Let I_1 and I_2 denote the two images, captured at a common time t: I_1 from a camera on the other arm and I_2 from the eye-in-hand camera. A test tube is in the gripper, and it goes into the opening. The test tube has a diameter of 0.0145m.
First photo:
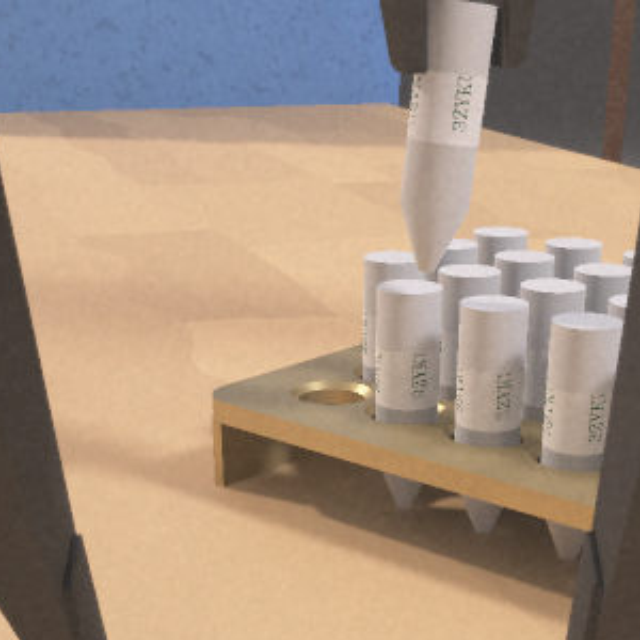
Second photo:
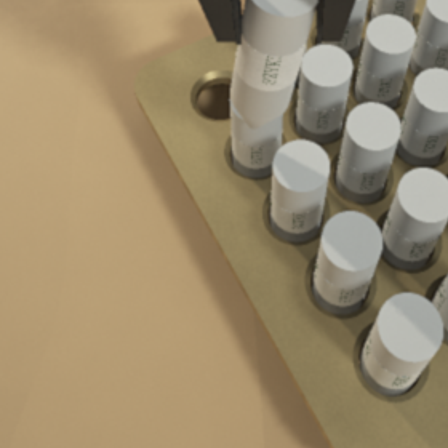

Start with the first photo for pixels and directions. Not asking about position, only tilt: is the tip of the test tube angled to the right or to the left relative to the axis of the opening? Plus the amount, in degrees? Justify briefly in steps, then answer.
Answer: Tip at (425,270)
50 mm back along its center line: (459,10)
If it were straight, that would be at (433,8)
The difference has a component of 27.0 px to the right
At about 5.13 px/mm, that's 27.0 / 5.13 = 5.3 mm
Its top leans asin(5.3 / 50) = 6° that way, so its tip points to the left
Final answer: 6° left
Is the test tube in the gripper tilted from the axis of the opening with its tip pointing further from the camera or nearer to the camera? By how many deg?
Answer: 3° nearer
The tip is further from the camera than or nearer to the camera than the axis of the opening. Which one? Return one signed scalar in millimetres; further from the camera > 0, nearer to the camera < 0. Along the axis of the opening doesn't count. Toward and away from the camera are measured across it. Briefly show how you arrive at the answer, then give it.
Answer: The first photo: tip at (425,270), opening at (332,392)
The second photo: tip at (254,123), opening at (221,95)
Let g be the gap along the axis, d the offset away from the first photo's camera, and s the offset to the right in the first photo
s ≈ 20.7 mm
In the first photo it looks 25.3 mm out along the axis: 0.96 g + 0.29 d - 0.01 s = 25.3
In the second photo it looks -7.6 mm out along the axis: 0.54 g + 0.75 d - 0.37 s = -7.6
Solving: g = 33.9 mm, d = -24.3 mm
Final answer: -24.3
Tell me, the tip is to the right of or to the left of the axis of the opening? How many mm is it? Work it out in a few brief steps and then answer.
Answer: Tip at (425,270), opening at (332,392)
Gap along the axis ≈ 34.0 mm
Pushed straight in, it lands at (421,425)
Its miss has a component of 89.6 px to the right
Scale that way ≈ 4.33 px/mm
Offset = 89.6 / 4.33 = 20.7 mm
Final answer: 20.7 mm right
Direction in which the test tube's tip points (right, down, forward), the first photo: [-0.12, 0.90, 0.41]
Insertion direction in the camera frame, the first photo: [-0.01, 0.89, 0.46]
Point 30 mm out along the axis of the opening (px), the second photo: (217,38)
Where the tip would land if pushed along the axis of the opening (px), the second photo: (254,183)
